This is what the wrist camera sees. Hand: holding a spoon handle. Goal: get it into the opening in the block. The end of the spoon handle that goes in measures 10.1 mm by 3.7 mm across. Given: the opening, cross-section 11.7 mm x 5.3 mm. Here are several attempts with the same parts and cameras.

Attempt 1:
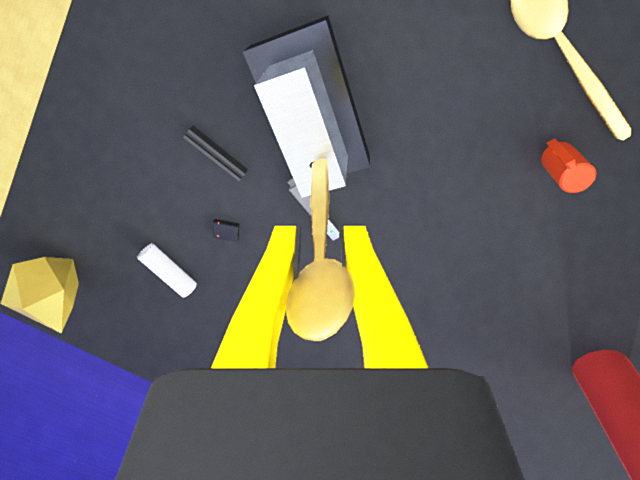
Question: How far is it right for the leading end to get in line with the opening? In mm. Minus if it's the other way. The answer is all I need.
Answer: -1
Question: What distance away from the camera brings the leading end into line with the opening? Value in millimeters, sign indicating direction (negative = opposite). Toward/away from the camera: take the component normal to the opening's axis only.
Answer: 3
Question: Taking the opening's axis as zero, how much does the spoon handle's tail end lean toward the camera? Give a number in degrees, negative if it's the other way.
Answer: 0
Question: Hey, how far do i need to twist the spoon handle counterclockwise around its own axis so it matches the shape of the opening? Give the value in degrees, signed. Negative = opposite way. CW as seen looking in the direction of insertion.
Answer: 0
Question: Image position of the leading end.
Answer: (319, 160)
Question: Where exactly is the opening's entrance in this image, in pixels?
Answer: (318, 164)
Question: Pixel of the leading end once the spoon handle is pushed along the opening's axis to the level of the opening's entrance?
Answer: (320, 160)

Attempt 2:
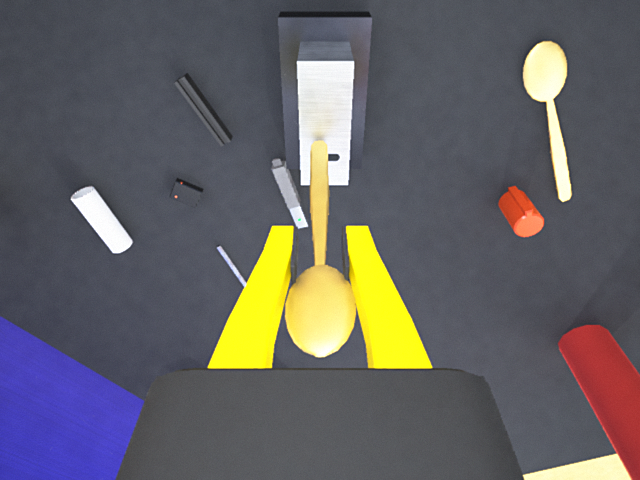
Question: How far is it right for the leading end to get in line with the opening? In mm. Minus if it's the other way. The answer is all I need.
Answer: 7
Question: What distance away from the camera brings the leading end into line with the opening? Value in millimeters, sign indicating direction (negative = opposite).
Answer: 11
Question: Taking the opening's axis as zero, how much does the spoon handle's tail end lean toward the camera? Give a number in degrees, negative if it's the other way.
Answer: -9
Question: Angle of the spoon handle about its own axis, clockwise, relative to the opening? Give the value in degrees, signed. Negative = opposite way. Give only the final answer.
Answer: -6
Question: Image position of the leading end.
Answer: (318, 142)
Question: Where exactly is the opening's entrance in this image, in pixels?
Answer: (330, 157)
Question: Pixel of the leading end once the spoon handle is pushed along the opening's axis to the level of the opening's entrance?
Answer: (318, 140)

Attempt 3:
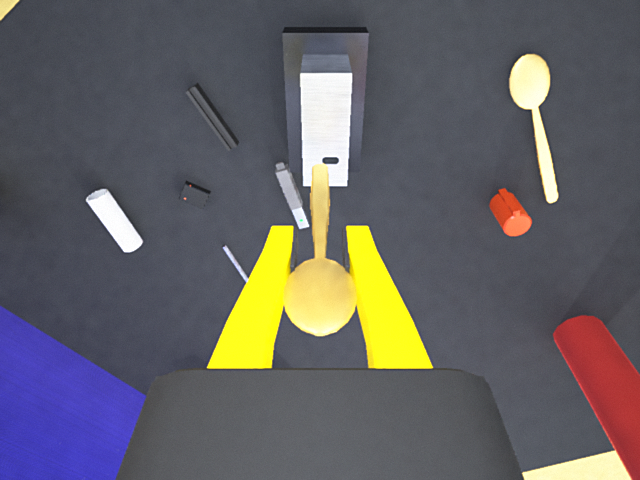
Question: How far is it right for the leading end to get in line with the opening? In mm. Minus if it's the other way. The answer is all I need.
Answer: 7
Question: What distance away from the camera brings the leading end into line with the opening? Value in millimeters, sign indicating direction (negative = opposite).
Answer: 6
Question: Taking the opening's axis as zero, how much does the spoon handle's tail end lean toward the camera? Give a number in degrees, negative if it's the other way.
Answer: 2
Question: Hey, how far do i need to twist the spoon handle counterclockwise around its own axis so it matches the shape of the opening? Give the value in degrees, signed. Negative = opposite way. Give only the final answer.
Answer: 0
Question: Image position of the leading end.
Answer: (320, 165)
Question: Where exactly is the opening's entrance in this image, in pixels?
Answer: (330, 160)
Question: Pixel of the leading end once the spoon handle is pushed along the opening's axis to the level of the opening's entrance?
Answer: (320, 152)

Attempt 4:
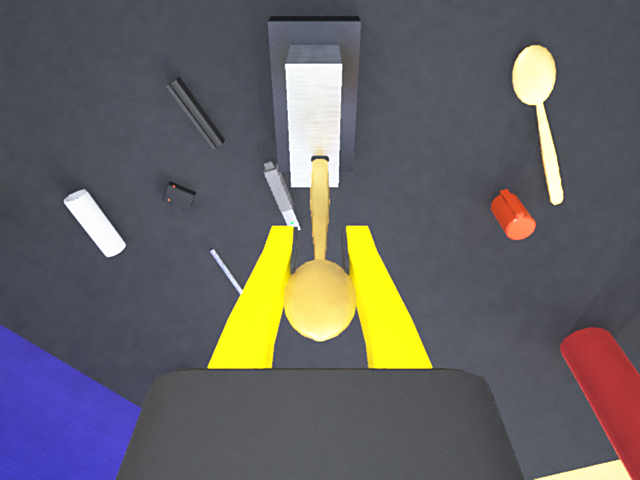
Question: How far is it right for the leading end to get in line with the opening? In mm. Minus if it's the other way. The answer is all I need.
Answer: 0
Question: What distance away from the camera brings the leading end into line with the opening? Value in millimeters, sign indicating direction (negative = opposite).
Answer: 0
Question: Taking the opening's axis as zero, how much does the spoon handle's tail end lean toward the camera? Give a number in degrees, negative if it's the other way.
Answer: 0
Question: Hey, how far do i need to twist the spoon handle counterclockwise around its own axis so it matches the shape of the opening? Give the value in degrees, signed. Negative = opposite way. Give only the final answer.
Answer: 0
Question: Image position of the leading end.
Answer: (320, 160)
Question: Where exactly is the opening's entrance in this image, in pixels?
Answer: (320, 159)
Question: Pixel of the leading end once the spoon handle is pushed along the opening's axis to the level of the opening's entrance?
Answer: (320, 159)

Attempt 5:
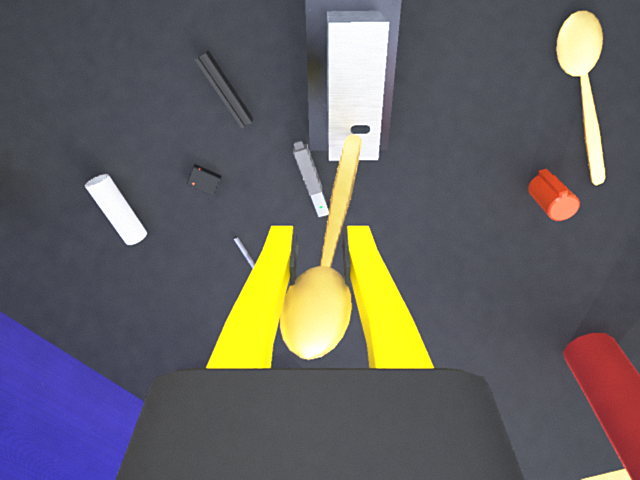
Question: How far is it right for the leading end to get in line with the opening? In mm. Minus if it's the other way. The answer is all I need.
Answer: 4
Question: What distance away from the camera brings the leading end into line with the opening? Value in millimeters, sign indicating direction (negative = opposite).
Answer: -2
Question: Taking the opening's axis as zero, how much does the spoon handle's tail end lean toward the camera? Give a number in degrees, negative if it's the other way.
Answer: -12
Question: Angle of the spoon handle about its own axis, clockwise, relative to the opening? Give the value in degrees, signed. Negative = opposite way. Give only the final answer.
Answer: 1
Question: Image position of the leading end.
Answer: (354, 136)
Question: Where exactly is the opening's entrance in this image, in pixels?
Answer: (360, 129)
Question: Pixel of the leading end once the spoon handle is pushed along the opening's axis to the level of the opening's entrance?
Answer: (354, 133)

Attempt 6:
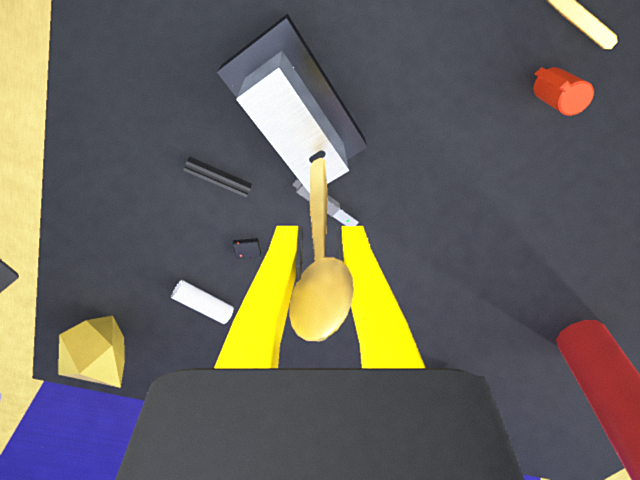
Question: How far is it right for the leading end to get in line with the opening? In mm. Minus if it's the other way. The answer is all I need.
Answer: 0
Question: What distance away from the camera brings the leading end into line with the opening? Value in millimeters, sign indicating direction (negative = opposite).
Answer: 0
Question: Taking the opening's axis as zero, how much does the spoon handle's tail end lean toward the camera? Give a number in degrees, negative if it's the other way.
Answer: -1
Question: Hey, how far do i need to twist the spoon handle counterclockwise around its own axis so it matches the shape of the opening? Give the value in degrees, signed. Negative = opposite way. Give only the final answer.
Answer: 5
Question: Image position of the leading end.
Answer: (317, 160)
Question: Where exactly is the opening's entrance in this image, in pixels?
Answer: (317, 156)
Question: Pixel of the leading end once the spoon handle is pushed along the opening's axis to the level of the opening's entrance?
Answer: (317, 156)
